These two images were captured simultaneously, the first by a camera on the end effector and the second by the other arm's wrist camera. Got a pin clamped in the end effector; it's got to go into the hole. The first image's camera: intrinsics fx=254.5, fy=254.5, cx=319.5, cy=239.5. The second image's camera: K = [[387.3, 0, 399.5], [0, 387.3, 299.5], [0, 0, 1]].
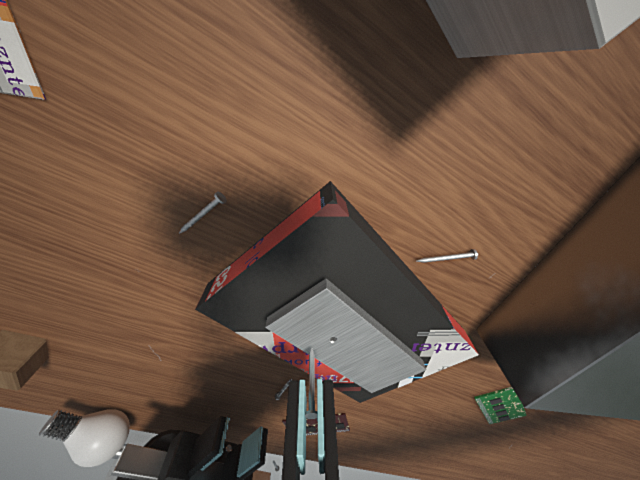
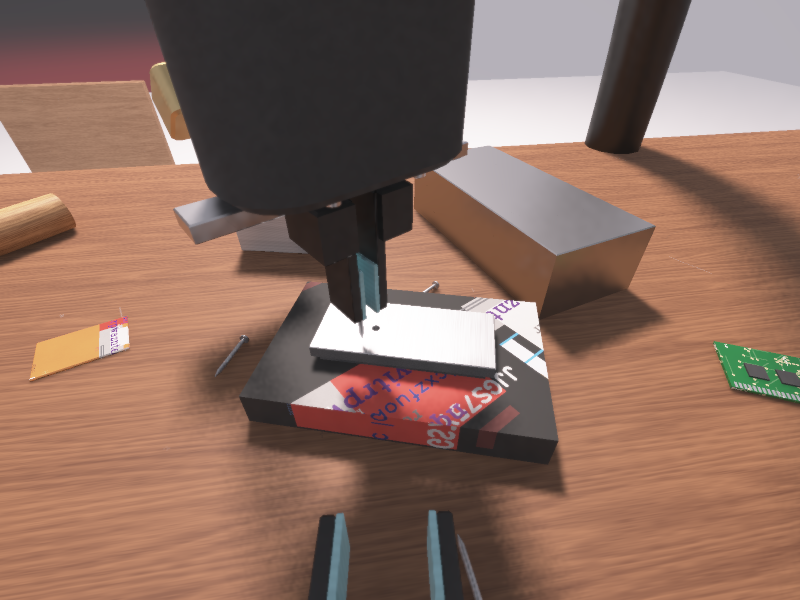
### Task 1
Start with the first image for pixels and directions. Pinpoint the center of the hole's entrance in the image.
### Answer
(333, 339)

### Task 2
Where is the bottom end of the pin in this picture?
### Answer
(311, 348)

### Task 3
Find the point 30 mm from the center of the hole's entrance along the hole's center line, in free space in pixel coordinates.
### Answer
(338, 407)

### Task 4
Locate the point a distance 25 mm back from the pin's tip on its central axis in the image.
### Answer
(311, 403)

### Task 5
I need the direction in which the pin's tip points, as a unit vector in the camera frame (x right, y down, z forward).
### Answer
[-0.02, -0.56, 0.83]

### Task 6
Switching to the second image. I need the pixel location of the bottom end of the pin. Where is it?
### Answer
(362, 338)

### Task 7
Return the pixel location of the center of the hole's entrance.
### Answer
(375, 328)

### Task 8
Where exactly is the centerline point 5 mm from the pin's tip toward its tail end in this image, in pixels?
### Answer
(361, 330)

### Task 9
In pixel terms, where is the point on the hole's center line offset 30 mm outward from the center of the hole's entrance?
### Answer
(372, 279)

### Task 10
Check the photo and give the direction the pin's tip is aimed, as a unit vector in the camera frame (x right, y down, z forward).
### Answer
[0.01, 0.78, 0.63]

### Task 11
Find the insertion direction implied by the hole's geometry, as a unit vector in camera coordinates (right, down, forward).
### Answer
[0.01, 0.78, 0.63]

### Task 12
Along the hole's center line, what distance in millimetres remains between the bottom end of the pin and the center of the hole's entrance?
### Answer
2 mm

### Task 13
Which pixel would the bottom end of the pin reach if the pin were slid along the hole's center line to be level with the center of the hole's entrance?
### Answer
(362, 341)

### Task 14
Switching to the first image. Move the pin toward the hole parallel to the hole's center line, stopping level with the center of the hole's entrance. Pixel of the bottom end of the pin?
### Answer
(311, 344)

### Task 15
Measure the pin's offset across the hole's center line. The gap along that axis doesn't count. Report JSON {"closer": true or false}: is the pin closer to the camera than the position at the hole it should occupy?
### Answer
{"closer": false}

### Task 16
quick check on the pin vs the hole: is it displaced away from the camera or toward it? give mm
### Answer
away from the camera, 3 mm

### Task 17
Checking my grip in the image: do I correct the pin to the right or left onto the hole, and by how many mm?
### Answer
Right, 11 mm

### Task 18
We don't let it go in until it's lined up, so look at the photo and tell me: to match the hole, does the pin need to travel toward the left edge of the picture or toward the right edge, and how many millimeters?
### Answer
Toward the right edge, 11 mm

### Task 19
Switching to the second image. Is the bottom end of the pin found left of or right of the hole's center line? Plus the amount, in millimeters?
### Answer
Left, 7 mm

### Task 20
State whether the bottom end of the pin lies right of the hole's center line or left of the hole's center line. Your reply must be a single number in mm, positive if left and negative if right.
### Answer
7
